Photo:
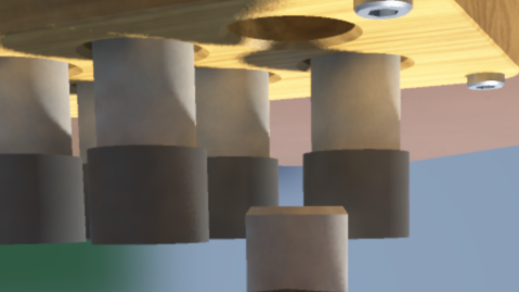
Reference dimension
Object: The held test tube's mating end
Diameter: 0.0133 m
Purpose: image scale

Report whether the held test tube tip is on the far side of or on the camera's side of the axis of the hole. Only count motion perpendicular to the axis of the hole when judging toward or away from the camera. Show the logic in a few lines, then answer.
Tip at (296, 206), hole at (290, 34)
Gap along the axis ≈ 20.7 mm
Pushed straight in, it lands at (294, 41)
Its miss has a component of 7.2 px away from the camera
Scale that way ≈ 1.89 px/mm
Offset = 7.2 / 1.89 = 3.8 mm
Final answer: far side

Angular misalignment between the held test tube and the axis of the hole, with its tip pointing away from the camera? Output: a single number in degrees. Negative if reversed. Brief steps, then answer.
If it were straight, the held test tube would be seen about 89° from end-on
It's seen about 89° from end-on
Its rear end leans 89 - 89 = 0°
Final answer: 0

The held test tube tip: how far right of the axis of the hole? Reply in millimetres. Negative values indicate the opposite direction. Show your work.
Tip at (296, 206), hole at (290, 34)
Gap along the axis ≈ 20.7 mm
Pushed straight in, it lands at (294, 41)
Its miss has a component of 3.1 px right
Scale that way ≈ 8.06 px/mm
Offset = 3.1 / 8.06 = 0.4 mm
Final answer: 0.4
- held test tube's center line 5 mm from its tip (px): (296, 245)
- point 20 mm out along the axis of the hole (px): (293, 200)
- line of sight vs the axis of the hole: 77 degrees
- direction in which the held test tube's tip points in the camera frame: [-0.01, -0.99, -0.12]
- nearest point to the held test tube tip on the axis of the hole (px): (293, 206)
